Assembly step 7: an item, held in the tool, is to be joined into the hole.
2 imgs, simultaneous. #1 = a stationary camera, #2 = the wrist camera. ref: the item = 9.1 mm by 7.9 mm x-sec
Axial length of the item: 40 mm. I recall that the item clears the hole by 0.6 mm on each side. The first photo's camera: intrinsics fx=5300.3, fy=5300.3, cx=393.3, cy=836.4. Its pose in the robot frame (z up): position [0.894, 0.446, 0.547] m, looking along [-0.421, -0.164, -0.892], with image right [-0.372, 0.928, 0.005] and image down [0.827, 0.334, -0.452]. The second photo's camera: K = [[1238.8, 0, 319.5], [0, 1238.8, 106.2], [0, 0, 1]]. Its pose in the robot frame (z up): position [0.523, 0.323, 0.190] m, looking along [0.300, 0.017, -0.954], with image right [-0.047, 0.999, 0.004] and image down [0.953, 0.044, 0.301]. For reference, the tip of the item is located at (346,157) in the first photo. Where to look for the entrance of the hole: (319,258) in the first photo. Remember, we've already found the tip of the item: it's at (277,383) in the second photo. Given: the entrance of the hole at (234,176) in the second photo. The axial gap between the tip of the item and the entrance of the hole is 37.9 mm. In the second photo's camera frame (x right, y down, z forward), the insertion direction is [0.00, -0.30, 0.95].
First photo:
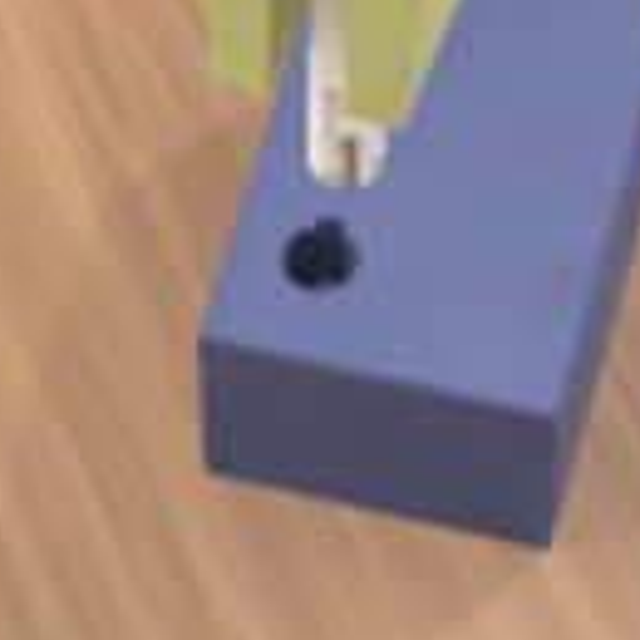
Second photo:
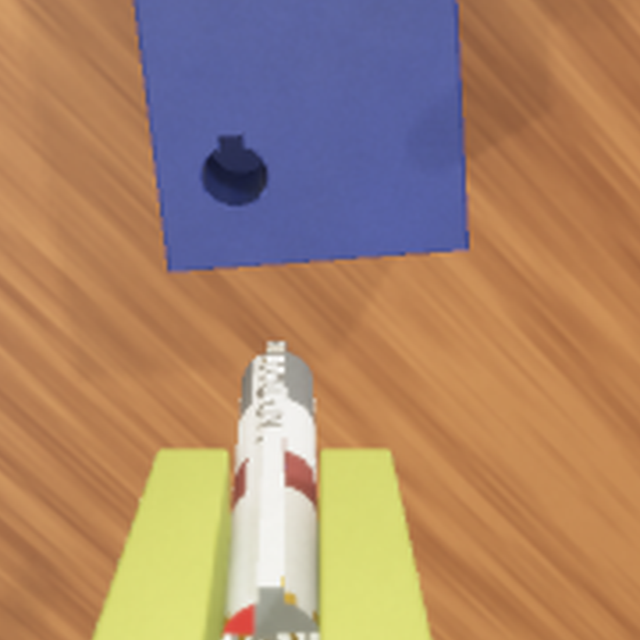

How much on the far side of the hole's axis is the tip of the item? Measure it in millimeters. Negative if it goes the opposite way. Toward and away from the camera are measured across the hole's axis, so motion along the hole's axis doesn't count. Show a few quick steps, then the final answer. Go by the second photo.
The second photo: leading end at (277,383), hole at (234,176)
The first photo: leading end at (346,157), hole at (319,258)
Let g be the gap along the axis, d the offset away from the second photo's camera, and s the offset to the right in the second photo
s ≈ 8.0 mm
In the second photo it looks 21.6 mm out along the axis: 0.36 g + 0.93 d - 0.06 s = 21.6
In the first photo it looks 10.8 mm out along the axis: 0.55 g - 0.75 d - 0.38 s = 10.8
Solving: g = 37.7 mm, d = 9.2 mm
Answer: 9.2
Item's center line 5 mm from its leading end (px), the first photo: (347,131)
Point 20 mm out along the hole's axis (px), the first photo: (318,160)
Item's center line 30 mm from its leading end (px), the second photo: (273,558)
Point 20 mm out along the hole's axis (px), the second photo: (224,235)
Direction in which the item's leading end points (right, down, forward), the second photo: [-0.02, -0.30, 0.95]
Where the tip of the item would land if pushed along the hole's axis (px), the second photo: (285,244)
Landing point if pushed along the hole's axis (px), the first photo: (347,344)
